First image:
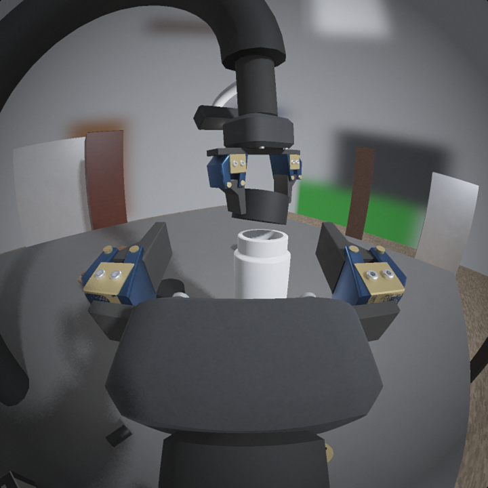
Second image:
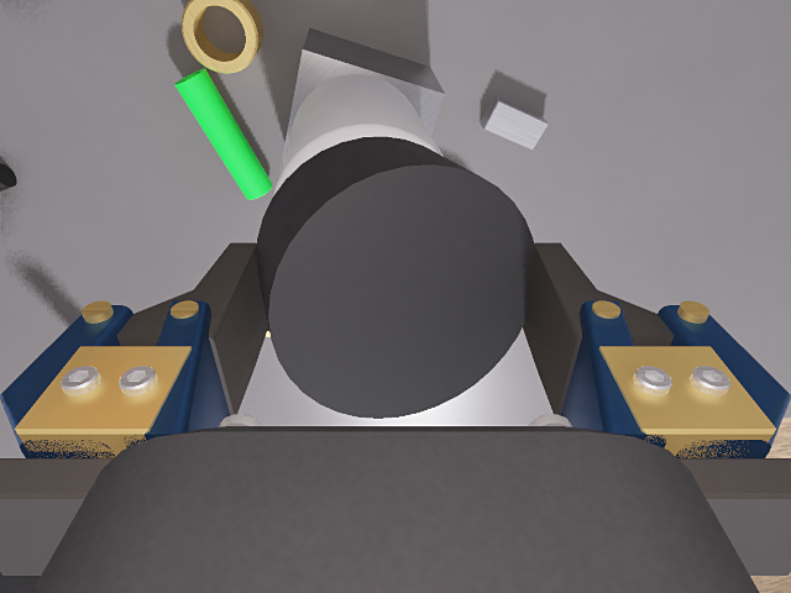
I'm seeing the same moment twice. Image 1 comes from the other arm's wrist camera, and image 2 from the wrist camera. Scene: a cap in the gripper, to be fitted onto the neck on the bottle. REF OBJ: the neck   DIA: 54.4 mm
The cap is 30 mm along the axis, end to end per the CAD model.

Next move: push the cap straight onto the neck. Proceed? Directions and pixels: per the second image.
Not yet. Tilt the cap's rear end 13° left and 3° away from the camera, pivoting on its leading end. Shift the cap 6.5 mm away from the camera. Then push it straight on.
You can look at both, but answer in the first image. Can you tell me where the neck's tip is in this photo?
(262, 234)
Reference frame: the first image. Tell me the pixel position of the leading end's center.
(258, 221)
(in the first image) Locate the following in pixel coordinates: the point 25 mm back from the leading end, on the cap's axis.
(261, 198)
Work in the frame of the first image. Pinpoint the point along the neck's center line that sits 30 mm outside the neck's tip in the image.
(263, 206)
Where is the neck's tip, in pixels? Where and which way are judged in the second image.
(373, 252)
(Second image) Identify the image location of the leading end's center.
(374, 254)
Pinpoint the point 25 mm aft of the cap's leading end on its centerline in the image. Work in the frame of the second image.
(406, 297)
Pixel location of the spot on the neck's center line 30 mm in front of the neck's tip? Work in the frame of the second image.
(381, 309)
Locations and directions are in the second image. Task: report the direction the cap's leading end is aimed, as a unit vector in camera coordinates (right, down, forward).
[-0.32, -0.45, 0.84]
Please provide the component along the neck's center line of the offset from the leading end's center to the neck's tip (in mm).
13.6 mm
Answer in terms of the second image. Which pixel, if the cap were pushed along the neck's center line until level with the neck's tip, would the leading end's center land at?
(370, 231)
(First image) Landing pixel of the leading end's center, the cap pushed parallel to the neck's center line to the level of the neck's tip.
(258, 233)
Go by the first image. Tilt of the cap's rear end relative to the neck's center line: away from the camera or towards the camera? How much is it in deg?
away, 12°
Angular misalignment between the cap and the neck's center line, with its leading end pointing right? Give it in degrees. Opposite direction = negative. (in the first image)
-6
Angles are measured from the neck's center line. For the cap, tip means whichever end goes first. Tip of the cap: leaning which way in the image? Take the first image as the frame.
Left
